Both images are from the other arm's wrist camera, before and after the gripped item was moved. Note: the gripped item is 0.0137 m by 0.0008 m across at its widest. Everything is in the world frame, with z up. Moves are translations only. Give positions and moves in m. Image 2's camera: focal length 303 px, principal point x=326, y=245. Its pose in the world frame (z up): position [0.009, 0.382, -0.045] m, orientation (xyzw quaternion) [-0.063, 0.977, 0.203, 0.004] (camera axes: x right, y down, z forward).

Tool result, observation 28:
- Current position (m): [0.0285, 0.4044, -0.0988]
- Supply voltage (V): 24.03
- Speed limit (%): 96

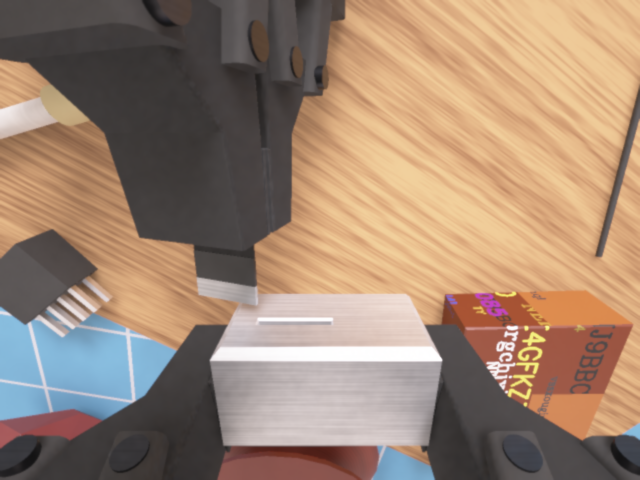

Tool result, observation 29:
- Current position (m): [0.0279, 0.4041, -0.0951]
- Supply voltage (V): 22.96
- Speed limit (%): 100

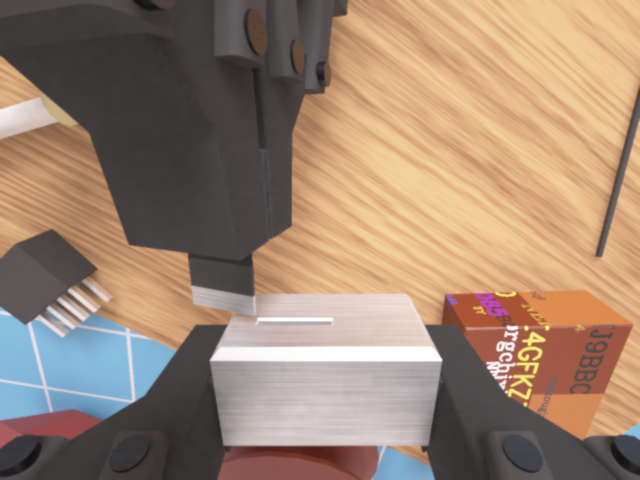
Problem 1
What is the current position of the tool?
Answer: [0.0279, 0.4041, -0.0951]
